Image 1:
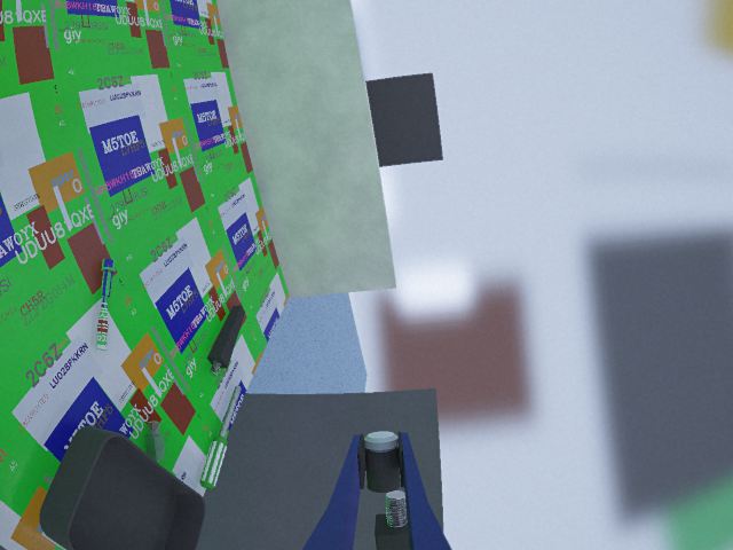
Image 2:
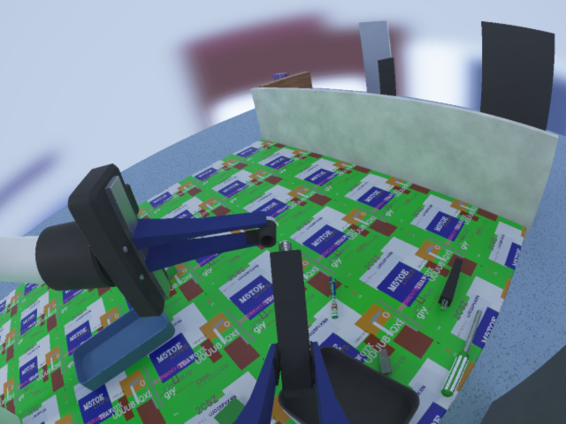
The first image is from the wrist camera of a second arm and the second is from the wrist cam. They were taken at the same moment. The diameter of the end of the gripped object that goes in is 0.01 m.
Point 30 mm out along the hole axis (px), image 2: [266, 269]
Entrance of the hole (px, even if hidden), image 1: [383, 486]
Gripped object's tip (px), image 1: [395, 494]
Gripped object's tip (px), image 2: [284, 244]
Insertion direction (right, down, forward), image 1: [-0.06, -0.98, 0.18]
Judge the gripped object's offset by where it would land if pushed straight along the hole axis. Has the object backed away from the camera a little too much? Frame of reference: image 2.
No
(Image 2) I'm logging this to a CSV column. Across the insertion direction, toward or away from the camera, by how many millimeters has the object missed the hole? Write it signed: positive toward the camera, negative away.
6.4
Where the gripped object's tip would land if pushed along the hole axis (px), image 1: [394, 474]
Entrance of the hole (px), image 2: [267, 241]
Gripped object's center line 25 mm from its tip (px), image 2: [287, 269]
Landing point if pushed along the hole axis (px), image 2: [284, 235]
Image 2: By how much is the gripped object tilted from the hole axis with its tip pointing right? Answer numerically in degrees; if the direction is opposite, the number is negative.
-2
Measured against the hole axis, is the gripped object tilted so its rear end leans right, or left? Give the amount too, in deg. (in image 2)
2 deg right
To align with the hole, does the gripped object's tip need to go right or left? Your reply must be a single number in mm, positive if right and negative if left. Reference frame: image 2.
-13.4
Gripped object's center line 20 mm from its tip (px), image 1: [397, 527]
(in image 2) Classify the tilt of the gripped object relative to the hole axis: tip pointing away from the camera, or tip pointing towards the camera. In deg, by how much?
0 deg
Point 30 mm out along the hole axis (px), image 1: [386, 541]
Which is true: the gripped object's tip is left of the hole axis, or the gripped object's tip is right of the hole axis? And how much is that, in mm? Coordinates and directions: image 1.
5.2 mm right
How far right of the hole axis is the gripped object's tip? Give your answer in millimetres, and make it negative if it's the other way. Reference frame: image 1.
5.2
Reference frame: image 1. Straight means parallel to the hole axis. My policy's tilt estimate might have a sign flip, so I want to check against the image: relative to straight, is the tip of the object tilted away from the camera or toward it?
The tip is tilted toward the camera.
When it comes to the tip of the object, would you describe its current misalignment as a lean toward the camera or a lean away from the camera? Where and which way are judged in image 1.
Toward
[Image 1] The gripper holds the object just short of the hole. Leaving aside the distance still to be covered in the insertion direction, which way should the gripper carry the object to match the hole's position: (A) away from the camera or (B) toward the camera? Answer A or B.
B
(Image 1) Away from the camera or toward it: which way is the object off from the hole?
away
